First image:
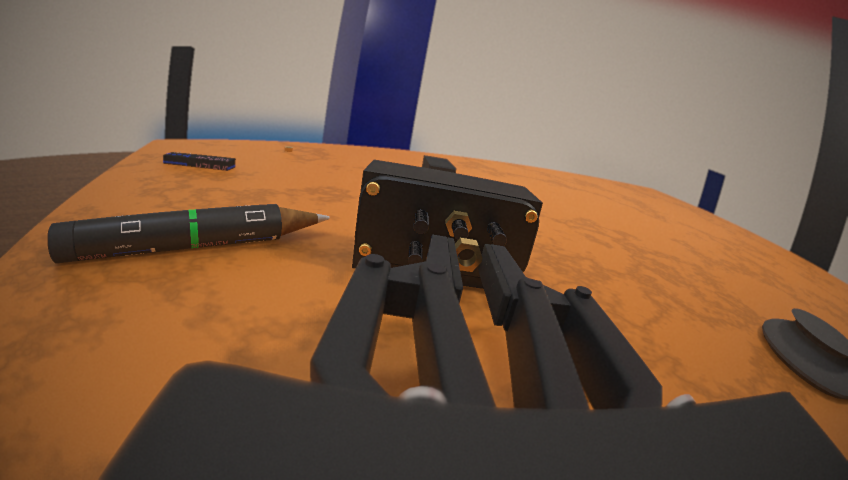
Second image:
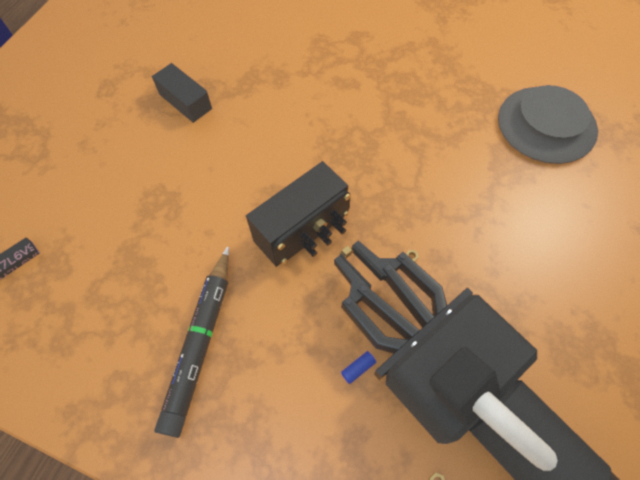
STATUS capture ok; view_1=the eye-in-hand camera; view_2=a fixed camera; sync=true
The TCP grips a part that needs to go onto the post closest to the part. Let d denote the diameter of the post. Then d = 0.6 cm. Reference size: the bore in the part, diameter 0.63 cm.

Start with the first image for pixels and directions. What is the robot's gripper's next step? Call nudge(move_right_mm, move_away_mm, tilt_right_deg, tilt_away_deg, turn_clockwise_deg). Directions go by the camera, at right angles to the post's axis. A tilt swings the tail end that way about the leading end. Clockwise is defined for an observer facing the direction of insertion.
nudge(0.1, -0.1, 0, 0, 0)
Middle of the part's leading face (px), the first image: [465, 251]
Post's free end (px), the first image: [461, 233]
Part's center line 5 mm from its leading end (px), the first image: [466, 257]
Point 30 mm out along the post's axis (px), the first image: [469, 267]
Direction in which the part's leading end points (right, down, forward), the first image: [0.01, -0.36, 0.93]
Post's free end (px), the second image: [329, 235]
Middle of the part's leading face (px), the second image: [344, 250]
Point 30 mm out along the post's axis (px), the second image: [355, 261]
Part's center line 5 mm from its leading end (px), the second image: [348, 254]
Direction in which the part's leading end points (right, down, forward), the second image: [-0.65, -0.68, 0.35]
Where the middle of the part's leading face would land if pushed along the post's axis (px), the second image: [329, 235]
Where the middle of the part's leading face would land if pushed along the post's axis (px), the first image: [460, 234]
